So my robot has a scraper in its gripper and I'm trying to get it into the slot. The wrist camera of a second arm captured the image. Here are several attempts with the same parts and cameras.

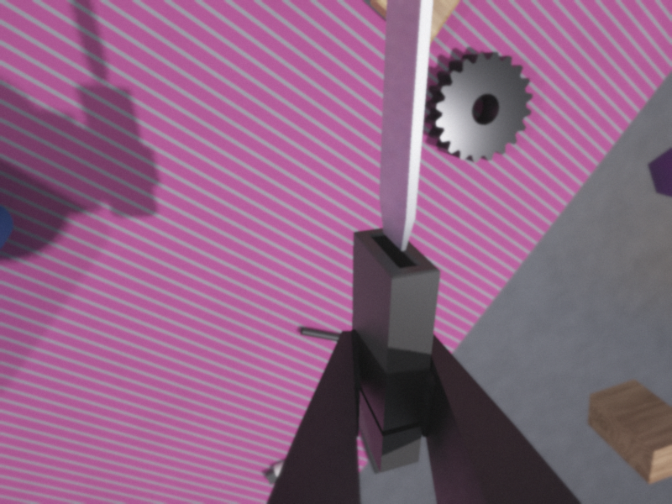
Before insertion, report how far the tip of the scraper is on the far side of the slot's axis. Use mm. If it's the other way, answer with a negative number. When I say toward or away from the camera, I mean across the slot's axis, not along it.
0.0
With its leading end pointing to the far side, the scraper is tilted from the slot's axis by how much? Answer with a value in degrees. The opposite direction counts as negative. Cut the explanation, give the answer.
0
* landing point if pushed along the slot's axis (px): (393, 248)
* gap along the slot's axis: 1.8 mm

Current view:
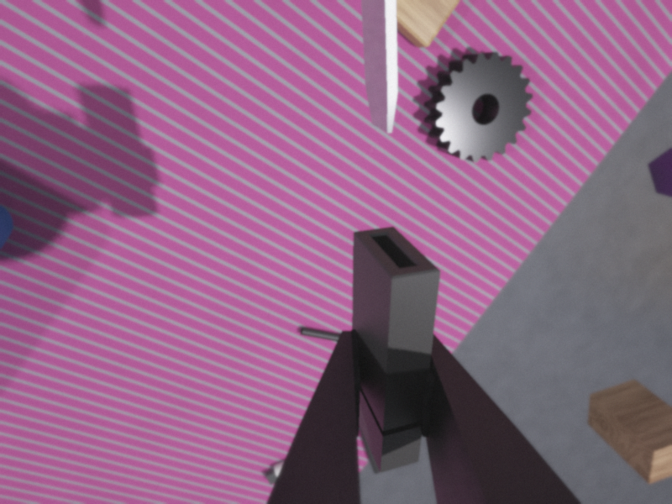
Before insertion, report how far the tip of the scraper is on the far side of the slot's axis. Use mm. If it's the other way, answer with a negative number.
8.2
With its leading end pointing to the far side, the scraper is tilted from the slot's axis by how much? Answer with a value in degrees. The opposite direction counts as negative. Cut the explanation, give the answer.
1
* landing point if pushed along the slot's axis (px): (377, 232)
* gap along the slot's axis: 24.1 mm

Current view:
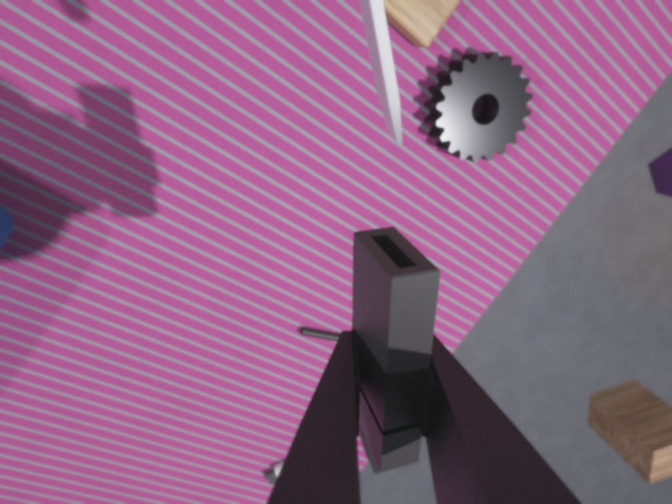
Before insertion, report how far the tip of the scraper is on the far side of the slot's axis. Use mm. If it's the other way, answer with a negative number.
-1.5
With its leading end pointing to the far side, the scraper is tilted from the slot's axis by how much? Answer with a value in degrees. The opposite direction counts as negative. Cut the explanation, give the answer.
5
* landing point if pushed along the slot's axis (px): (388, 251)
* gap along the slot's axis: 24.4 mm

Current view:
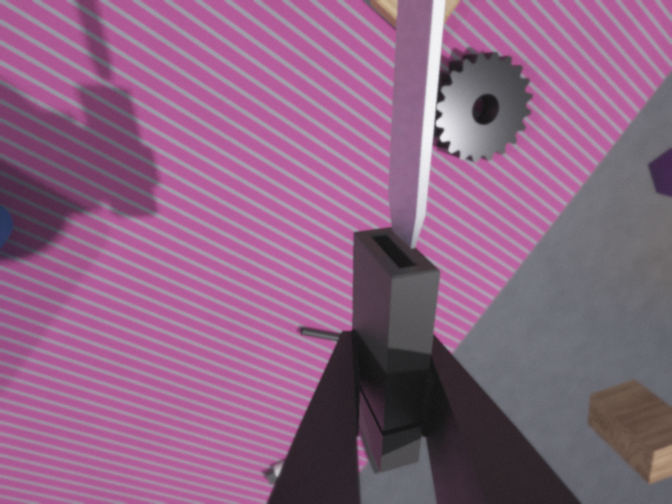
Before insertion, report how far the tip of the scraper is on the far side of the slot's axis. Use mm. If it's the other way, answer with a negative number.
0.6
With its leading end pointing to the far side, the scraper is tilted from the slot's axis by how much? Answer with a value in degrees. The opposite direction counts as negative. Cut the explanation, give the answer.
0
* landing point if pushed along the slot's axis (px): (402, 247)
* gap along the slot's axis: 2.2 mm

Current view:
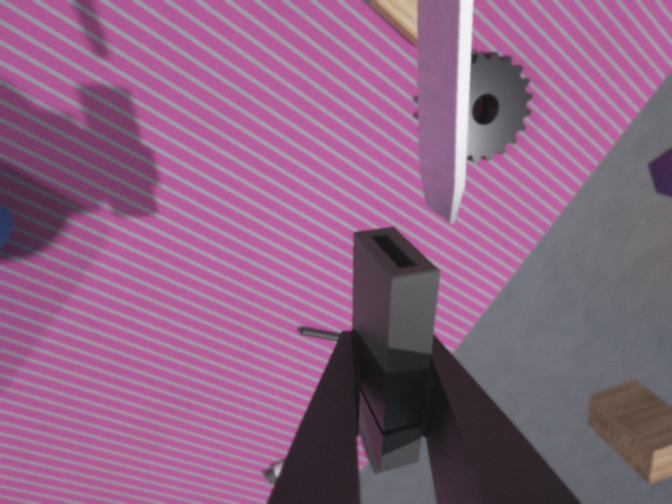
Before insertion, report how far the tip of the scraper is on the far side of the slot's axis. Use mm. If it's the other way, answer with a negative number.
-3.6
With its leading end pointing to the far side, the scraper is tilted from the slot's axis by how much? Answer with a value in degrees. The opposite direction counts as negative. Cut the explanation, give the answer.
3
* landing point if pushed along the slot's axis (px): (434, 259)
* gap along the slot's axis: 10.2 mm
